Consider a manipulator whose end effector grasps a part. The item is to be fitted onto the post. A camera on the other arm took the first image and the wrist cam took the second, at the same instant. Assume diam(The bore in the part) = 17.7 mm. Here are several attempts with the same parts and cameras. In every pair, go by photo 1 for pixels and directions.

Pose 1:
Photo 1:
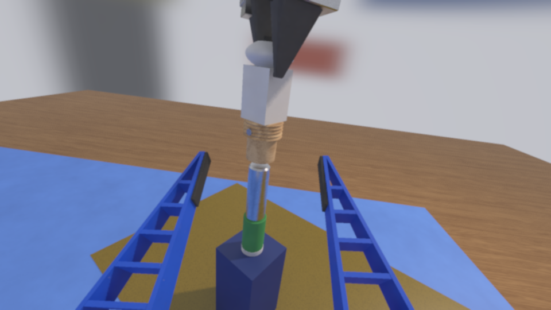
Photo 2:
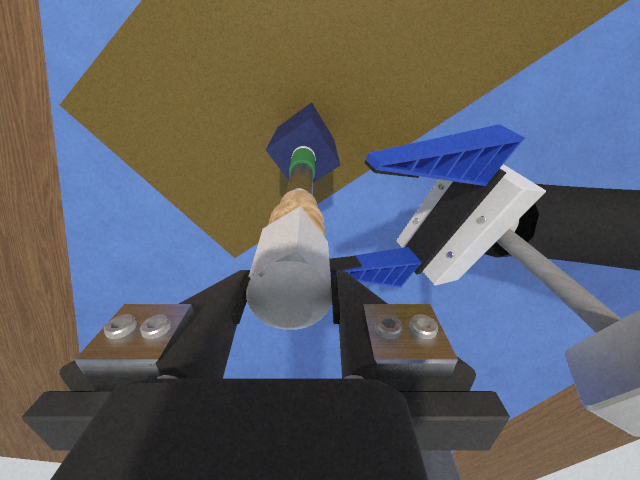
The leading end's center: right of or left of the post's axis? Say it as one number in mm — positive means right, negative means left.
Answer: 0.0
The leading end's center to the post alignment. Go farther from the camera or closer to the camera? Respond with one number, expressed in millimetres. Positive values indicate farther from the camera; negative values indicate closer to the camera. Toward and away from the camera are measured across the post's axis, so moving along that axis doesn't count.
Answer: 0.2
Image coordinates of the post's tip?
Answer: (259, 164)
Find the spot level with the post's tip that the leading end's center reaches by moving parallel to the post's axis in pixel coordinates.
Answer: (259, 165)

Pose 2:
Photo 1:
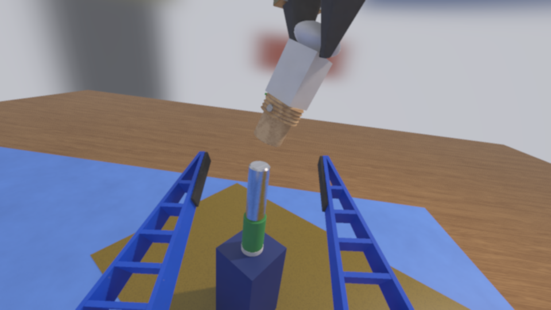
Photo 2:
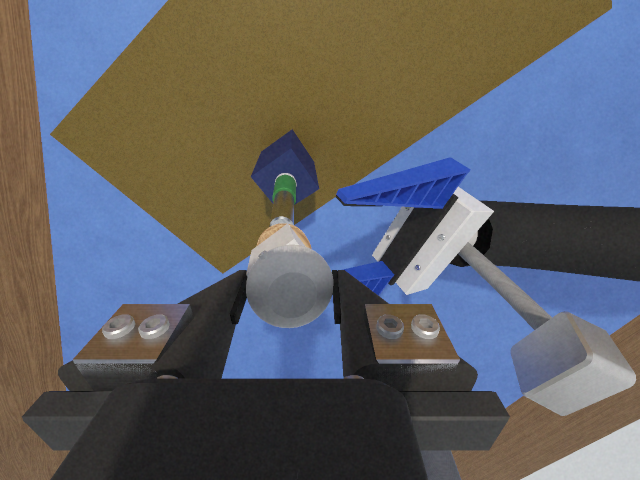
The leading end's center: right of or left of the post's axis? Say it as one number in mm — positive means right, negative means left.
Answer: 3.8
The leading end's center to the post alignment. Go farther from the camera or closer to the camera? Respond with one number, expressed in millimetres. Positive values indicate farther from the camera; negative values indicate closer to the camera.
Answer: 0.1
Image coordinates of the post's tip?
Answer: (259, 164)
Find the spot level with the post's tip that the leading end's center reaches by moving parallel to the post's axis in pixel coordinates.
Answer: (264, 165)

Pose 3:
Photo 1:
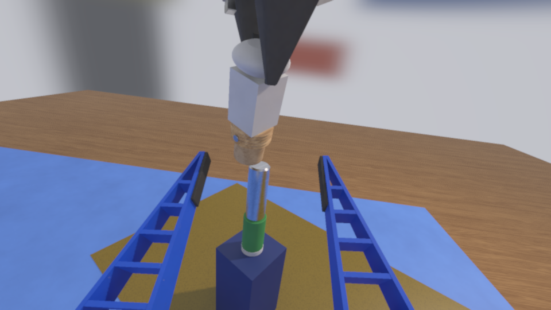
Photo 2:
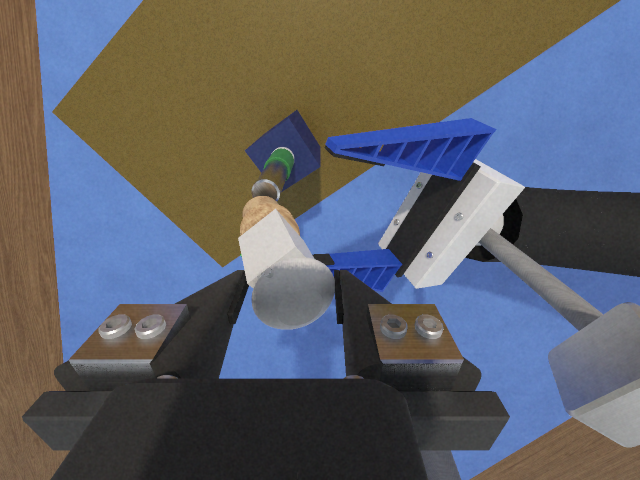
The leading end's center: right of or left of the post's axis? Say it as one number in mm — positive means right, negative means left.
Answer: -9.0
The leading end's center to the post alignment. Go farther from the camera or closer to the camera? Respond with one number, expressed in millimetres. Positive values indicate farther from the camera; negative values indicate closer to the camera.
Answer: 0.9
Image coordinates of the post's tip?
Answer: (259, 164)
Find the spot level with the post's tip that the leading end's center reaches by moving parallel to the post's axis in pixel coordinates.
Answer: (247, 164)

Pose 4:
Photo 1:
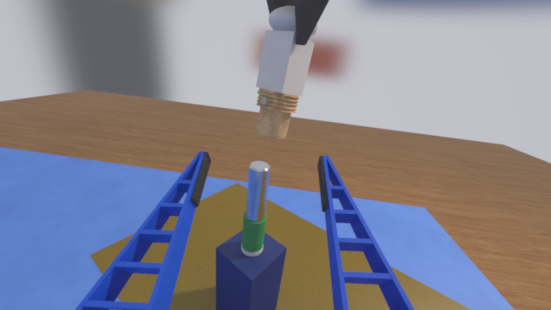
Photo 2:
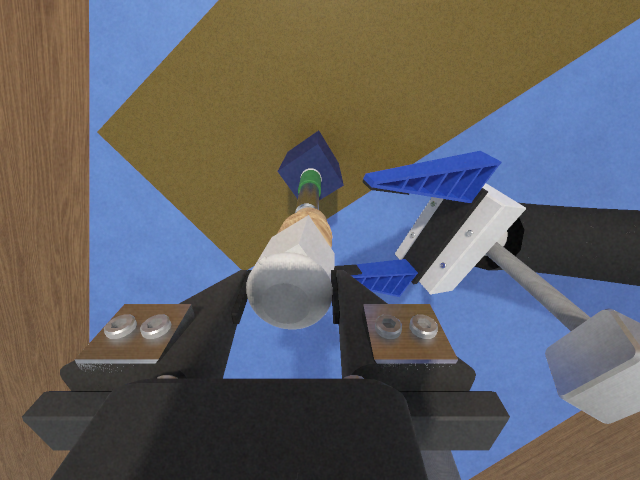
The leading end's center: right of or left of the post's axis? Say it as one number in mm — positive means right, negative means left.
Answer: 6.0
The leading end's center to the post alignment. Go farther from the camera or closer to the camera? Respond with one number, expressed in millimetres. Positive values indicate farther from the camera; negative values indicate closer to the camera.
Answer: 1.2
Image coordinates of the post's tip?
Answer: (259, 164)
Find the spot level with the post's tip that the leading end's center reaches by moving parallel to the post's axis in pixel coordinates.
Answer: (267, 166)

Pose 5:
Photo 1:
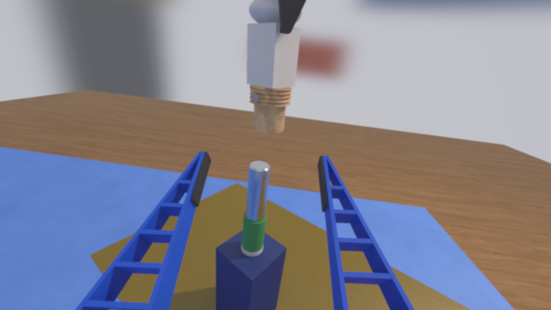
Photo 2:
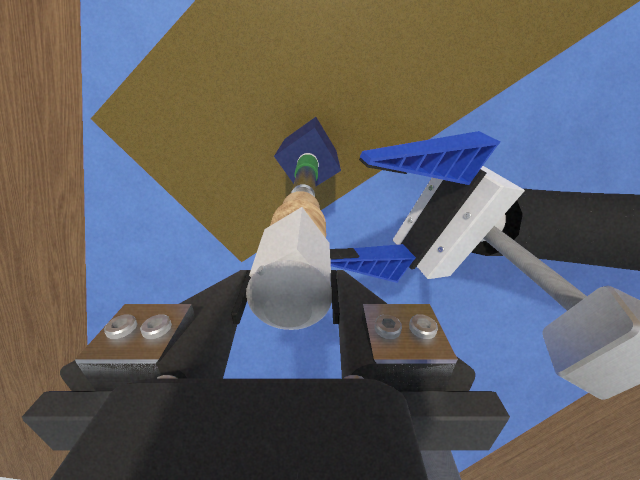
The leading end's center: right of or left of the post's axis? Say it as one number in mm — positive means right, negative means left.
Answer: 4.0
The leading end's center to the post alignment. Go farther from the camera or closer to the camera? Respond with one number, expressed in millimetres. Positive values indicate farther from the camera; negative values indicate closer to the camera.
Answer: -0.7
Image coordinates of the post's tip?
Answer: (259, 164)
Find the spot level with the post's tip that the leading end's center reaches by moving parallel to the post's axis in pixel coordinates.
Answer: (264, 165)

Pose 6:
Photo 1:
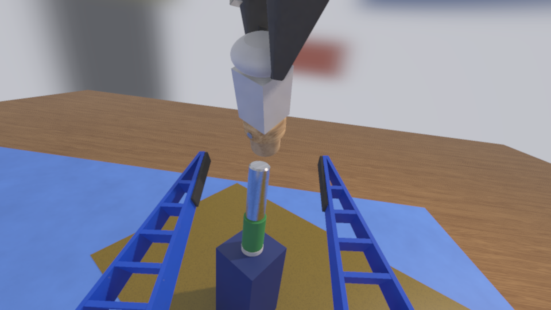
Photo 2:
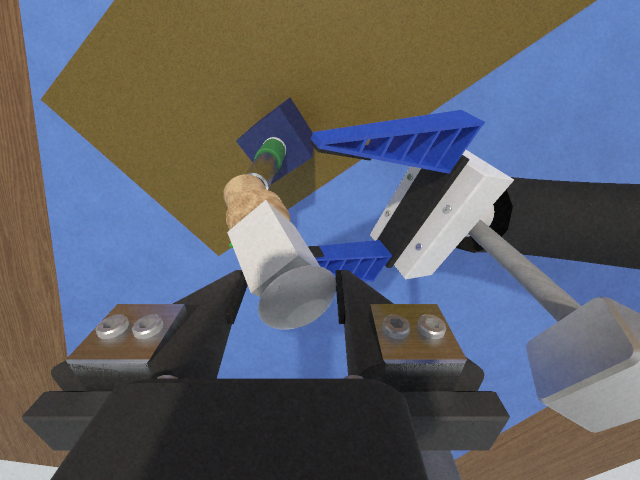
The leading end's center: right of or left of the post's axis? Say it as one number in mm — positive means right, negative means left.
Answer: 2.9
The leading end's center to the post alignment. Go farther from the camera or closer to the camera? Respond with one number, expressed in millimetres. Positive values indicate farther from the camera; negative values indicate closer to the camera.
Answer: -2.2
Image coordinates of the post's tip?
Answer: (259, 164)
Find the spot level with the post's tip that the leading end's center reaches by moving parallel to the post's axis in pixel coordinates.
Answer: (263, 164)
